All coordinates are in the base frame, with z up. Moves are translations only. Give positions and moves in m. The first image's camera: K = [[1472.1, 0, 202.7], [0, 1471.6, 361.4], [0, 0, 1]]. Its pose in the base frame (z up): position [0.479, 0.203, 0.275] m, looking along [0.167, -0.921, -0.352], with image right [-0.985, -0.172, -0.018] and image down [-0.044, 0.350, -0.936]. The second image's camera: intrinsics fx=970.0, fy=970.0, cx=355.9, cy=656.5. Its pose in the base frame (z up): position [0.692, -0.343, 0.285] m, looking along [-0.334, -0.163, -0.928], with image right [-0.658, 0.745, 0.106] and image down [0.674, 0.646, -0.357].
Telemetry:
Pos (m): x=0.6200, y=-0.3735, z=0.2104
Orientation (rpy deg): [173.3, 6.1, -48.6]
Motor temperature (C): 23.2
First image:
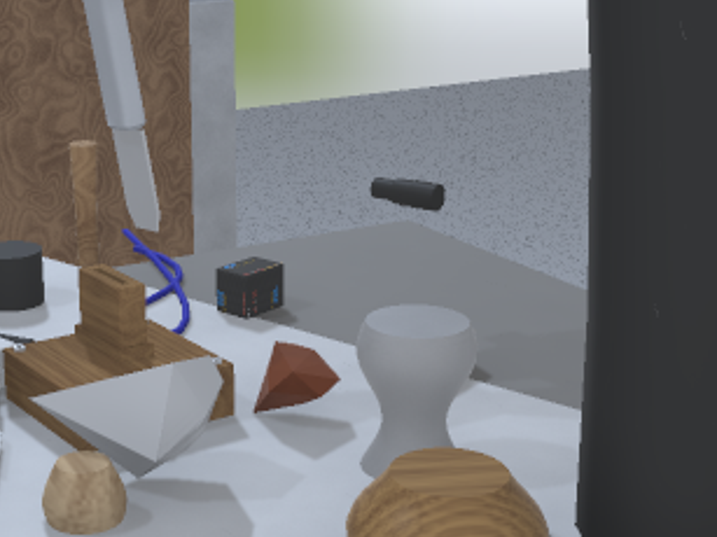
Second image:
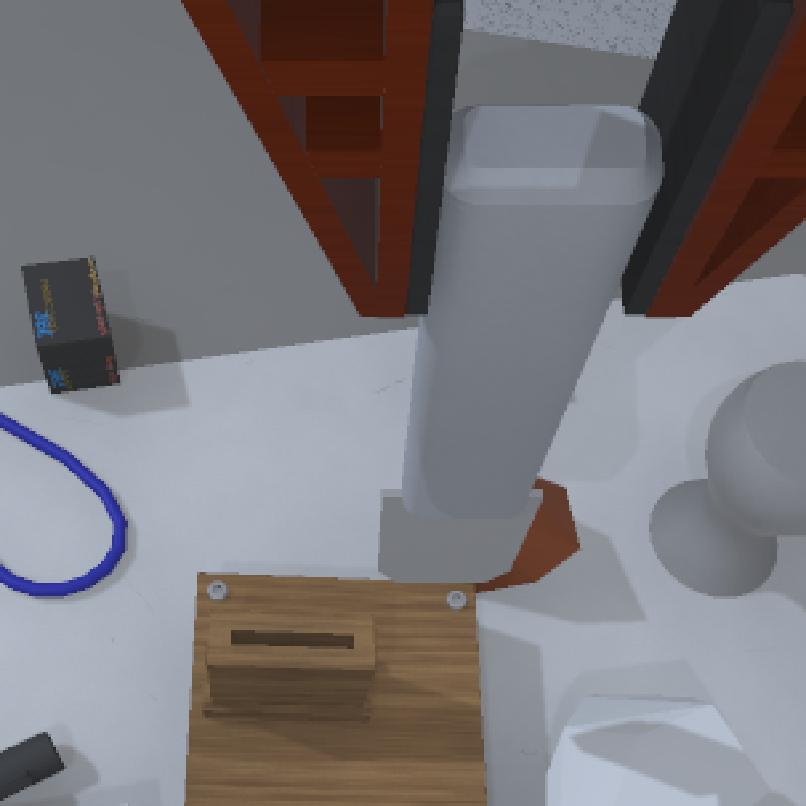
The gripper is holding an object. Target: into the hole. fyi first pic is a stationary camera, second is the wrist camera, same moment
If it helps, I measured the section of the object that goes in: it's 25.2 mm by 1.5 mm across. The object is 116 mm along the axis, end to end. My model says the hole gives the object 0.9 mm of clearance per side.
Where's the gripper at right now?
x=0.6200, y=-0.3735, z=0.2104
